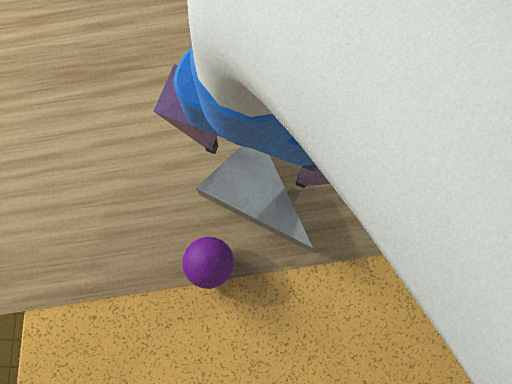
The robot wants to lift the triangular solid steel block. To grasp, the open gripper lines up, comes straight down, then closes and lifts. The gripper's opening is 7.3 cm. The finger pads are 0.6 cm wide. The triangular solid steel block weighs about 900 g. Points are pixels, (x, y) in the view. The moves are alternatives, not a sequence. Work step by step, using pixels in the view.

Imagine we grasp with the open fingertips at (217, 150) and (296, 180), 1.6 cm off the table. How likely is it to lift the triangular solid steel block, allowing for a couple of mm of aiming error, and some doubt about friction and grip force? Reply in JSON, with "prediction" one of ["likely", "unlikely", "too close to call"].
Way in: clear.
The fingers overlap it by 1.6 cm from their tips.
They meet a corner or a slope.
That's too steep for friction to hold.
Answer: {"prediction": "unlikely"}

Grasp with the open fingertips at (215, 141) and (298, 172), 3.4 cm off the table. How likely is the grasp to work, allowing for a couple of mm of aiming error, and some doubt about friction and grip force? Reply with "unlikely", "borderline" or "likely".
Way in: clear.
Between the pads: nothing. They close 0.2 cm short of it.
Answer: unlikely
